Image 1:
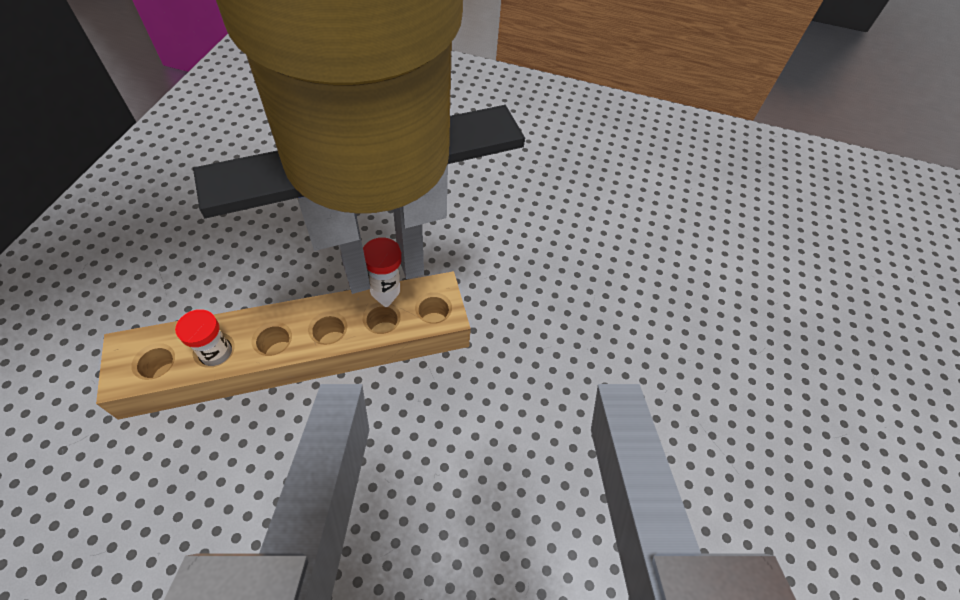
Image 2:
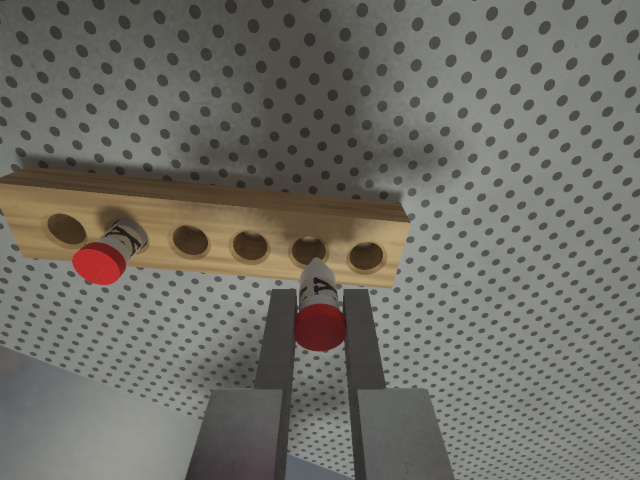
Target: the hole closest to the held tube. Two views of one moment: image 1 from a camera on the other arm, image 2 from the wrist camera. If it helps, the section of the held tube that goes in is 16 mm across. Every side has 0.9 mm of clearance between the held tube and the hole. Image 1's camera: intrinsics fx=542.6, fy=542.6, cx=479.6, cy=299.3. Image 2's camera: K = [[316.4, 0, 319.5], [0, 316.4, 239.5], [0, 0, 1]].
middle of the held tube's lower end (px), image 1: (386, 303)
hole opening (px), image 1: (381, 317)
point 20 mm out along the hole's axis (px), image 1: (378, 298)
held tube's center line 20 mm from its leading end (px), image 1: (384, 283)
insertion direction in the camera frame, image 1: [-0.06, 0.55, 0.84]
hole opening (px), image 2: (308, 253)
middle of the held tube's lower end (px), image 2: (316, 260)
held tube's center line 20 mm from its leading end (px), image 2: (317, 287)
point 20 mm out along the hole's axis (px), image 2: (307, 277)
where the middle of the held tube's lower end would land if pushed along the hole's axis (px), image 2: (316, 250)
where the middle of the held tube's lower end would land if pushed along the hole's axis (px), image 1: (387, 312)
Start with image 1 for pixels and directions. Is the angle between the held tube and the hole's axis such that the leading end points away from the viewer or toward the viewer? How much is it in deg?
0°
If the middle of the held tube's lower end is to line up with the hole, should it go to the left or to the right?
left
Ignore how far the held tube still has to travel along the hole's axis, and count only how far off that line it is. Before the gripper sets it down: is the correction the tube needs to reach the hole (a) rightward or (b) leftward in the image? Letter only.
b
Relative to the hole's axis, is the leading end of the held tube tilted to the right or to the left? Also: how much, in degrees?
2° left
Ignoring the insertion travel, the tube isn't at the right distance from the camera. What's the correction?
Bring it closer to the camera.
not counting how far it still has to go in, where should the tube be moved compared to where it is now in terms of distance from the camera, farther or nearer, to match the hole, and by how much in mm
nearer, 2.4 mm
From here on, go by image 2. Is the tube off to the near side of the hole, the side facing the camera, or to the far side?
near
